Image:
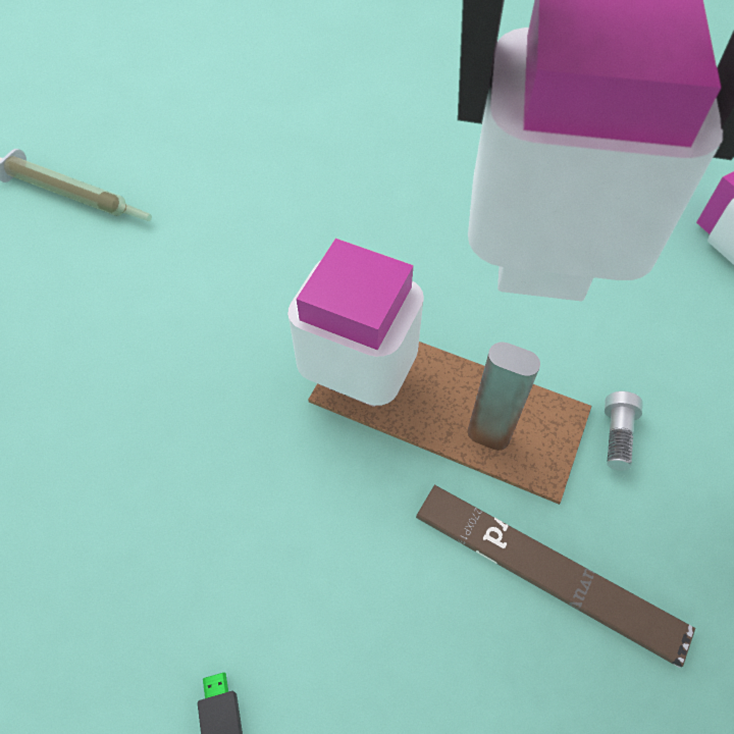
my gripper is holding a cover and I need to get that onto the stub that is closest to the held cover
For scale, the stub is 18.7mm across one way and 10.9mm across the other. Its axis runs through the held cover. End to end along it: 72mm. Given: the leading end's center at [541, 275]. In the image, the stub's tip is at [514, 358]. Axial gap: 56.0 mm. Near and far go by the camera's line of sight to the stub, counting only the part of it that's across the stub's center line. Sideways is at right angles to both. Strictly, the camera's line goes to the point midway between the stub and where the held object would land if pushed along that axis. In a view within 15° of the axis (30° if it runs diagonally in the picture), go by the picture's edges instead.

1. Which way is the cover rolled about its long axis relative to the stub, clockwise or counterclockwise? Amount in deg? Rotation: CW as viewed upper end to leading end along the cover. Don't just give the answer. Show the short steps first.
Across its leading end, its midline runs from [498, 270] to [583, 279]
Matched to the stub, that would run from [500, 261] to [582, 289]
So it's rolled about 16° counterclockwise
So: counterclockwise, 16°
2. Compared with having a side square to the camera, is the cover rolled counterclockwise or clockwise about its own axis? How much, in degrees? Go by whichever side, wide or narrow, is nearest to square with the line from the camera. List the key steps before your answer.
Across its leading end, its midline runs from [498, 270] to [583, 279]
Square to the camera, that would run from [500, 263] to [582, 287]
So it's rolled about 13° counterclockwise
So: counterclockwise, 13°
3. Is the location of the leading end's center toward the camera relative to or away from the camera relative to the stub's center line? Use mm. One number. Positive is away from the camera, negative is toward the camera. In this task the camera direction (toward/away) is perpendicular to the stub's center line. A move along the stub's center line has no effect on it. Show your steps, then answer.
Leading end at [541, 275], stub at [514, 358]
Gap along the axis ≈ 56.0 mm
Pushed straight on, it lands at [506, 379]
Its miss has a component of 22.2 px toward the camera
Scale that way ≈ 2.37 px/mm
Offset = 22.2 / 2.37 = 9.4 mm
So: -9.4
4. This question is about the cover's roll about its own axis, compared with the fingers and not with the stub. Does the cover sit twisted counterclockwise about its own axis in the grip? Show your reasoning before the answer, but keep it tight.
Across its leading end, its midline runs from [498, 270] to [583, 279]
Square in the fingers, that would run from [498, 268] to [583, 282]
So it's rolled about 4° counterclockwise
So: yes
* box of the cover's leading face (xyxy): [497, 249, 584, 302]
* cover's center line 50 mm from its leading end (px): [591, 124]
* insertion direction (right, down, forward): [-0.01, 0.53, 0.85]
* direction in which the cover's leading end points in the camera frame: [-0.01, 0.53, 0.85]
